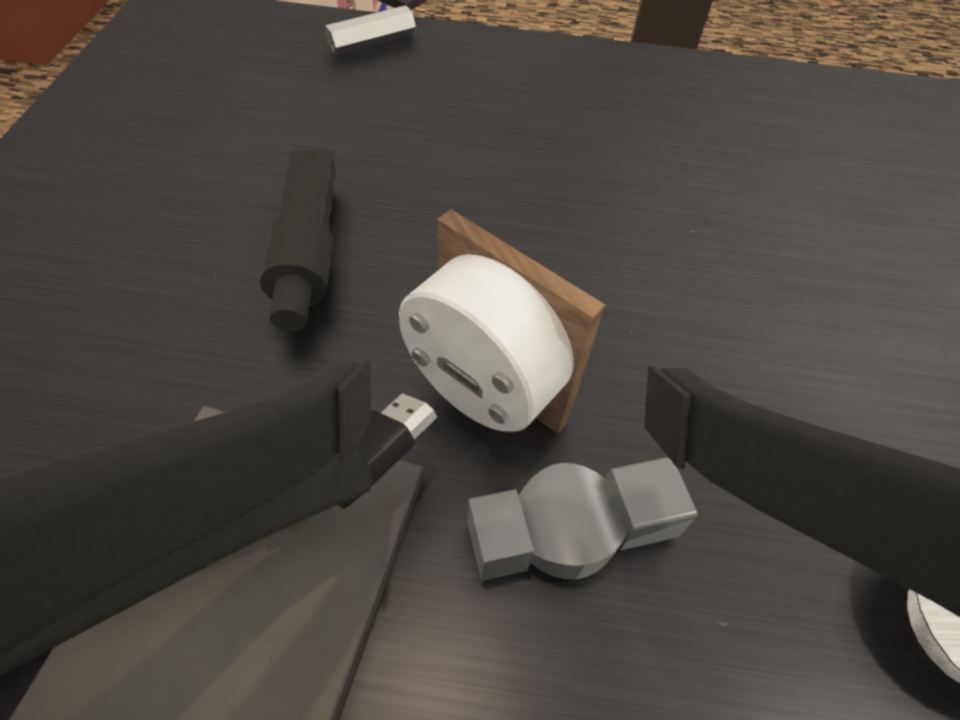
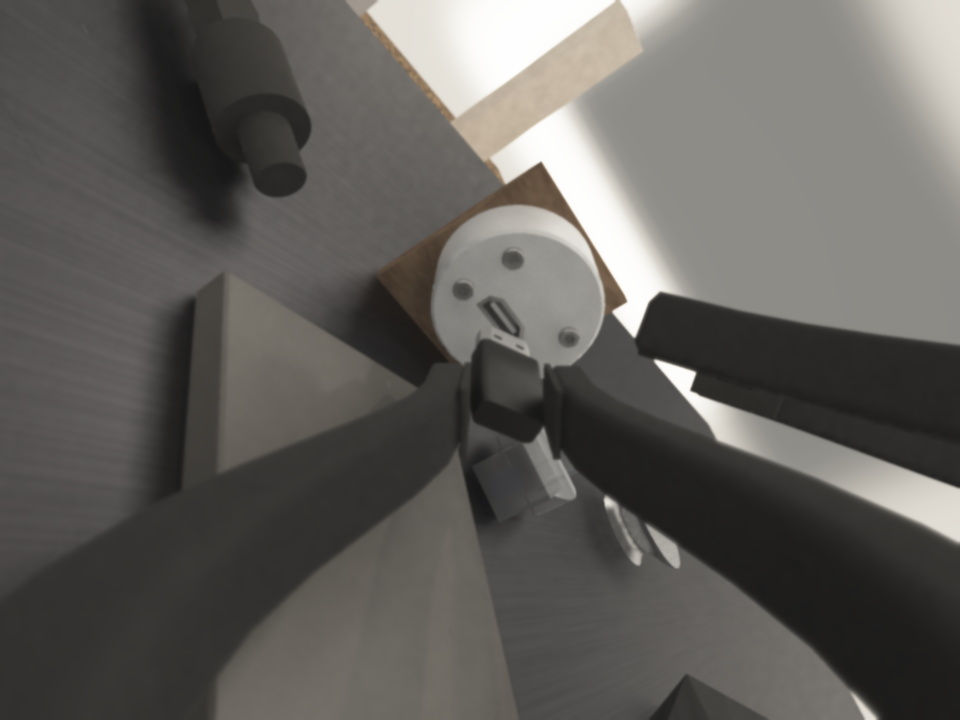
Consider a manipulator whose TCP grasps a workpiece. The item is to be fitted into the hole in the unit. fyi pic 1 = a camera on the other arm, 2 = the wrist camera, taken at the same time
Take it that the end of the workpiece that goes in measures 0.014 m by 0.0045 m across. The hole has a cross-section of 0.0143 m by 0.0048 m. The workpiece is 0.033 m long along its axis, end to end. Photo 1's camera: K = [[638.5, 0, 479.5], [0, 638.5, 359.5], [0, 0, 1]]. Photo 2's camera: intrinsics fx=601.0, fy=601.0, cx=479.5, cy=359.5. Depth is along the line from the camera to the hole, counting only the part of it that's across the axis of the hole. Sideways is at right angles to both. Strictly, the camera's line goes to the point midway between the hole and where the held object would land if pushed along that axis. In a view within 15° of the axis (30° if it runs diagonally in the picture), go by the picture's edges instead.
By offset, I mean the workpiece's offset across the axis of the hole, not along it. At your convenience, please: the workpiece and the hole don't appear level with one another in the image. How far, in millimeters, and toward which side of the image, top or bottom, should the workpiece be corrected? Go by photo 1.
Toward the bottom, 2.3 mm

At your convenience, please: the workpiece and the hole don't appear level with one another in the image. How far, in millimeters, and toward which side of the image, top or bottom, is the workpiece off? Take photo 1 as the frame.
Toward the top, 2.3 mm

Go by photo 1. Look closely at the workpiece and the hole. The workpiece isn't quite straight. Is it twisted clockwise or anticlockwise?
anticlockwise
